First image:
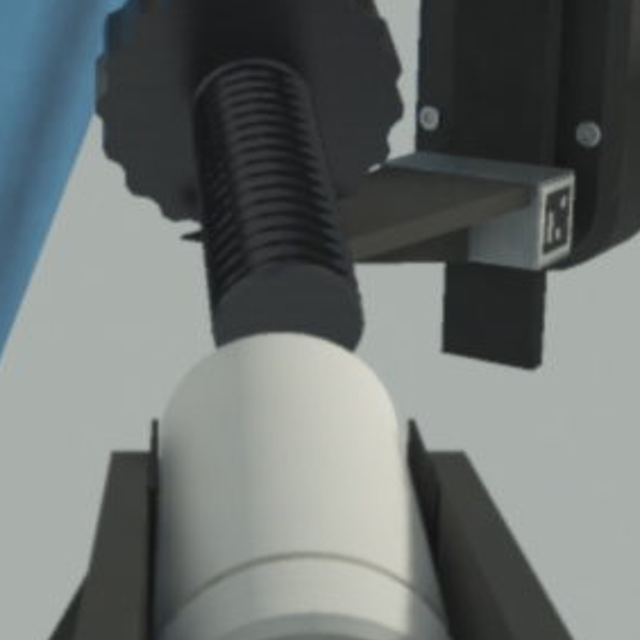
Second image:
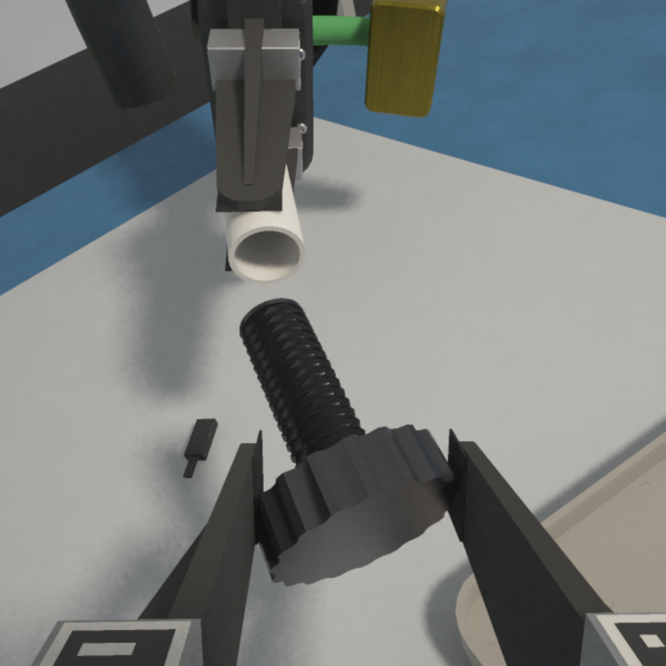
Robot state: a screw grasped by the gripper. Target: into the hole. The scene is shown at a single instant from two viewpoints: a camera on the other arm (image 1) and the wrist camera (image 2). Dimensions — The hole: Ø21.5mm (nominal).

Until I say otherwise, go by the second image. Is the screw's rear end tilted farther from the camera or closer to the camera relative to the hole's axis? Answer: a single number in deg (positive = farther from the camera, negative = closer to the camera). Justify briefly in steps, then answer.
If it were straight, the screw would be seen about 48° from end-on
It's seen about 53° from end-on
Its rear end leans 53 - 48 = 5° farther from the camera, so its tip points closer to the camera
=> 5
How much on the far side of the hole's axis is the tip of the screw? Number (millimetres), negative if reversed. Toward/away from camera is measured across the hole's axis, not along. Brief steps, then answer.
The second image: tip at [270, 320], hole at [267, 256]
The first image: tip at [289, 330], hole at [278, 439]
Let g be the gap along the axis, d the offset away from the second image's camera, and s the offset to the right in the second image
s ≈ -1.9 mm
In the second image it looks 18.2 mm out along the axis: 0.67 g + 0.74 d + 0.01 s = 18.2
In the first image it looks 2.8 mm across the axis (right is positive): -0.99 d + 0.16 s = 2.8
Solving: g = 30.7 mm, d = -3.1 mm
=> -3.1
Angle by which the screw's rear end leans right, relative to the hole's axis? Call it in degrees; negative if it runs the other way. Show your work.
Tip at [270, 320]
50 mm back along its center line: [338, 469]
If it were straight, that would be at [293, 475]
The difference has a component of 46.1 px right
At about 4.17 px/mm, that's 46.1 / 4.17 = 11.1 mm
Its rear end leans asin(11.1 / 50) = 13° that way, so its tip points left
=> 13
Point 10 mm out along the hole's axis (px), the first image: [273, 394]
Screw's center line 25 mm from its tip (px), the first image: [269, 216]
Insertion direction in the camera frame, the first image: [0.00, 0.37, -0.93]
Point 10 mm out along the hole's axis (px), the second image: [270, 277]
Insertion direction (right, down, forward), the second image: [-0.17, -0.75, 0.64]
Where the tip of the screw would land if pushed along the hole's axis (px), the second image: [260, 250]
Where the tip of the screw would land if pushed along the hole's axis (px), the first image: [306, 456]
